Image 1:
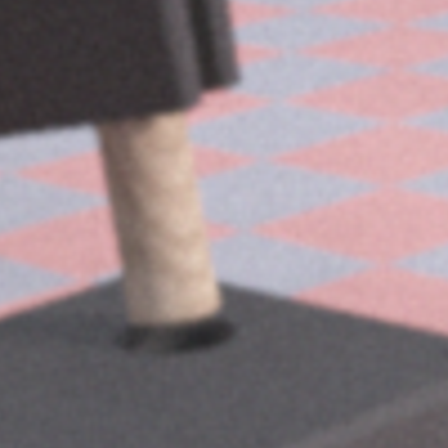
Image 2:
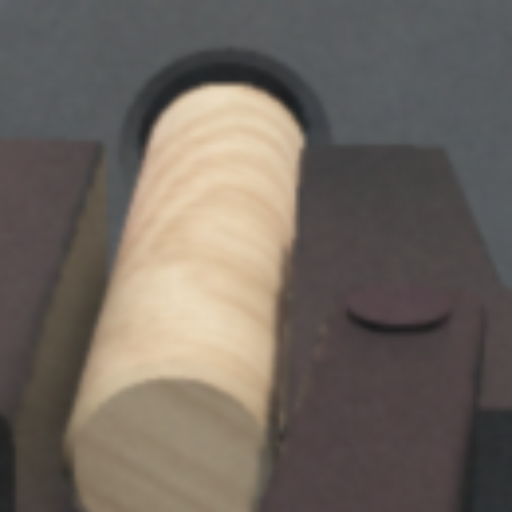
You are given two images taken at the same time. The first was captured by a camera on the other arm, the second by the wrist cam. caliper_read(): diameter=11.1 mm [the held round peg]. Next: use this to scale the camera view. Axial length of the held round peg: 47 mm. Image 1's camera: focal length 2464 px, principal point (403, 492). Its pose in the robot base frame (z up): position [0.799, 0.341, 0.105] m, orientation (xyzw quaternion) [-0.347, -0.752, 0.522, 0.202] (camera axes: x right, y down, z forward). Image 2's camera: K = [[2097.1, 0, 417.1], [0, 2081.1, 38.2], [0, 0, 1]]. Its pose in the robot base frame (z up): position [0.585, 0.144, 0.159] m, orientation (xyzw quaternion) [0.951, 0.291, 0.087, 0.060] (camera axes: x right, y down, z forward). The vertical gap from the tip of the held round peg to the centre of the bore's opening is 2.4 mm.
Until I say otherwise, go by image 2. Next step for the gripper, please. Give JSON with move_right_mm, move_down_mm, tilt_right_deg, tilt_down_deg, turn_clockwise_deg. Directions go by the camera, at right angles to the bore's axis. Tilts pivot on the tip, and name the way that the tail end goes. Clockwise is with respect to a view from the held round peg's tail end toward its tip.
{"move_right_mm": 0.0, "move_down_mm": 0.2, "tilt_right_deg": 6, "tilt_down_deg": -6, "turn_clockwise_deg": 0}

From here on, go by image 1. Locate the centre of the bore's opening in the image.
(175, 335)

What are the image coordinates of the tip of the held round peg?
(175, 316)

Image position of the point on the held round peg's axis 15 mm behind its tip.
(153, 197)

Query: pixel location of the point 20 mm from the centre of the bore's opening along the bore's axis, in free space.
(160, 177)

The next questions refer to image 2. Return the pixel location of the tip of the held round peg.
(227, 156)

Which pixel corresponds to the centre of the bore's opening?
(226, 152)

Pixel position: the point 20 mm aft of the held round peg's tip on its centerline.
(209, 262)

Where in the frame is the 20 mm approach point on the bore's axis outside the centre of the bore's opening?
(239, 221)

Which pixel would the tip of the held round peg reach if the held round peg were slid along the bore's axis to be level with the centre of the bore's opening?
(226, 149)

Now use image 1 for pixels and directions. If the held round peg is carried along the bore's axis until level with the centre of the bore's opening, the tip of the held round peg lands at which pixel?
(177, 335)

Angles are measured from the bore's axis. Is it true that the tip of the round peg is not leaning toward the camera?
No

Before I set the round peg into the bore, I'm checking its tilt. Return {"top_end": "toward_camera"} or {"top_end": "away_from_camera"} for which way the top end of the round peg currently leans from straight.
{"top_end": "away_from_camera"}

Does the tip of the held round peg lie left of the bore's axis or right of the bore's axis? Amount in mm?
0.2 mm right
